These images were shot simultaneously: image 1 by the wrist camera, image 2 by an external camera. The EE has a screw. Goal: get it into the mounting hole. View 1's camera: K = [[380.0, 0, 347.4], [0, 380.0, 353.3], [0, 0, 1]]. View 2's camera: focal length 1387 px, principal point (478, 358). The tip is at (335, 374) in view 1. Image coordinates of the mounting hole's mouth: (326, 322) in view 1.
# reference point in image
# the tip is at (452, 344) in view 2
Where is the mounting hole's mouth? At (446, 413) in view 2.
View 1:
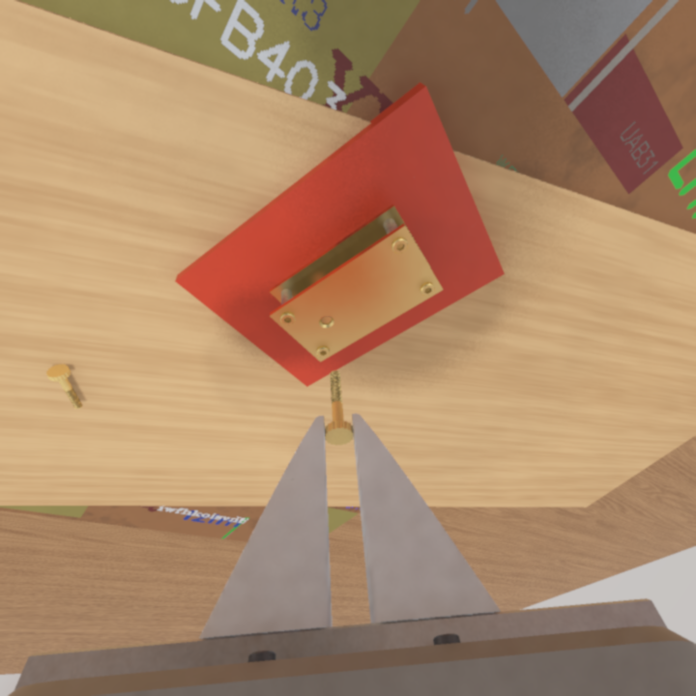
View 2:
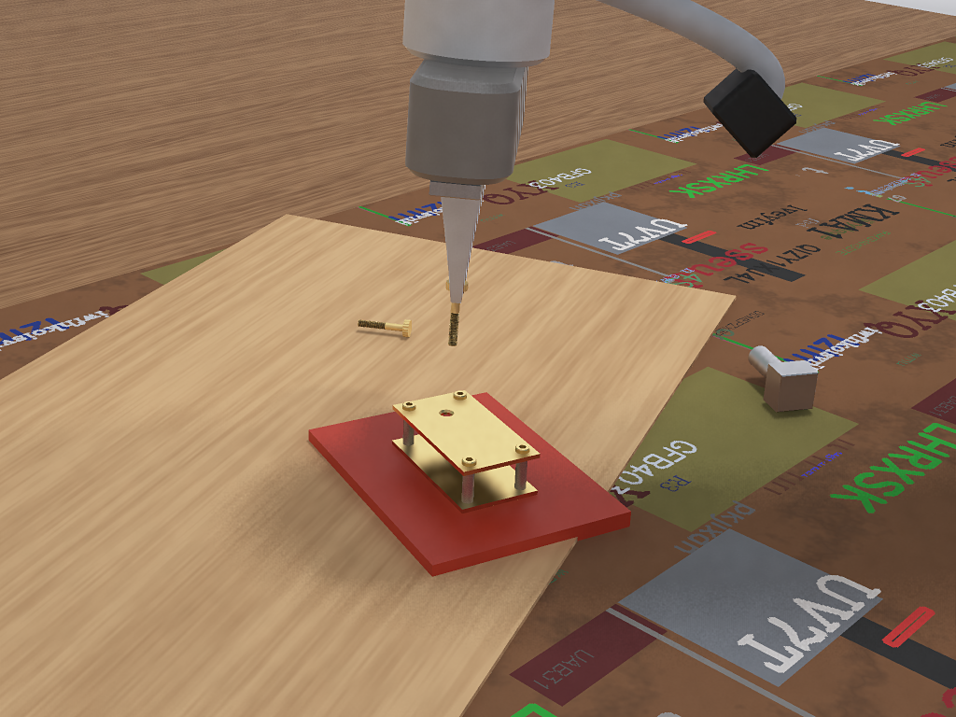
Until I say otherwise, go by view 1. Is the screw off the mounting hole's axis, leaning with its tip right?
yes
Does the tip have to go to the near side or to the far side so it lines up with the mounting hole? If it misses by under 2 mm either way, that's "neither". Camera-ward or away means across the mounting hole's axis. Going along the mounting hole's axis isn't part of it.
neither
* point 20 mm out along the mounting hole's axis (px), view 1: (331, 352)
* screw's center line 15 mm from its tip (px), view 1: (337, 404)
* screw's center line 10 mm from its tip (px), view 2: (454, 323)
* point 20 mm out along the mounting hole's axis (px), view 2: (447, 372)
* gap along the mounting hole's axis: 33.5 mm
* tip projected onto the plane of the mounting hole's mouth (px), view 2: (450, 413)
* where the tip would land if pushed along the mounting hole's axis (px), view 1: (326, 319)
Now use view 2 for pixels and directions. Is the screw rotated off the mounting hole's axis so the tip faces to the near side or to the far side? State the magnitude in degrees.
3.8° to the near side
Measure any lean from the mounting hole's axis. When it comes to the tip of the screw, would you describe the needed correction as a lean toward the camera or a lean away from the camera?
Away
